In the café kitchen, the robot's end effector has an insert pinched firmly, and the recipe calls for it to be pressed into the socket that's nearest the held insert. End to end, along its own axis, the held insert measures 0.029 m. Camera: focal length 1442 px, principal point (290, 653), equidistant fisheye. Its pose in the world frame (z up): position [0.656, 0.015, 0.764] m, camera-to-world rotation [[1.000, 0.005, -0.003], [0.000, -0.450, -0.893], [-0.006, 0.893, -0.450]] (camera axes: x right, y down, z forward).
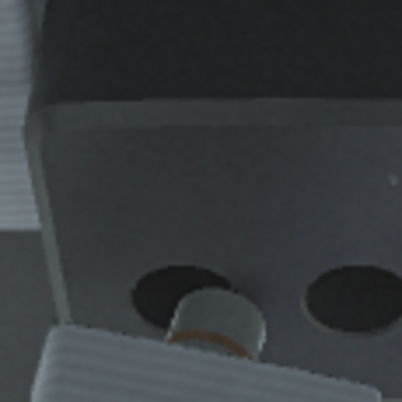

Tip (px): (222, 318)
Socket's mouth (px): (184, 302)
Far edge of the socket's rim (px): (183, 335)
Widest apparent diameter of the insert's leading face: 87 px
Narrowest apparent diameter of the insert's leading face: 55 px
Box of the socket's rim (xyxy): [132, 268, 236, 335]
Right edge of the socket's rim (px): (236, 305)
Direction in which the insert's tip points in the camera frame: [0.21, -0.86, 0.47]
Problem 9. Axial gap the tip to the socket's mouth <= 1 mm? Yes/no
Yes
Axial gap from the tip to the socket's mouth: 1.0 mm
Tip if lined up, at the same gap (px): (183, 311)
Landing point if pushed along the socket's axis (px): (222, 310)
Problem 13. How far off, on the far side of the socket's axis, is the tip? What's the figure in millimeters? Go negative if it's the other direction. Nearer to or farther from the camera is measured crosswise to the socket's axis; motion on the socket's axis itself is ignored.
+0.8
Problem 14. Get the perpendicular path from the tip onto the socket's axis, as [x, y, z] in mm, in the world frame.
[-3.3, 1.1, 0.0]
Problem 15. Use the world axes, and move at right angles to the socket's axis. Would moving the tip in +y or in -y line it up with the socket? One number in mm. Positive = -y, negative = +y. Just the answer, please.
-1.1
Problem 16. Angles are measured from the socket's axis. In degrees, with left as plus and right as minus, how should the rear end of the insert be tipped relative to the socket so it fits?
-12°
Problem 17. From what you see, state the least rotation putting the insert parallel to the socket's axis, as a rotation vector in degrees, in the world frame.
[2, 12, 0]
